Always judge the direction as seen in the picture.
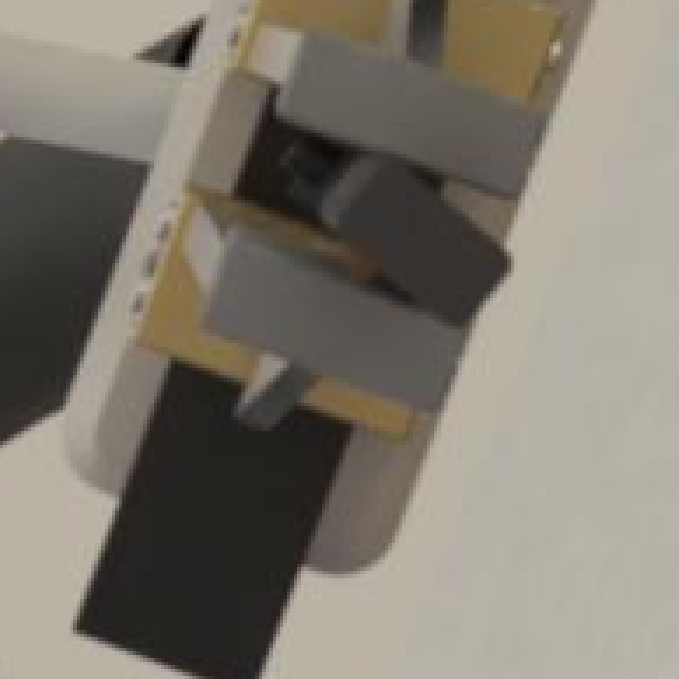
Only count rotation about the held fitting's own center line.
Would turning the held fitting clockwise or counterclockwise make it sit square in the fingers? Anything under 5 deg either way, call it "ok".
Counterclockwise
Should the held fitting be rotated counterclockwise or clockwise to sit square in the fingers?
Counterclockwise
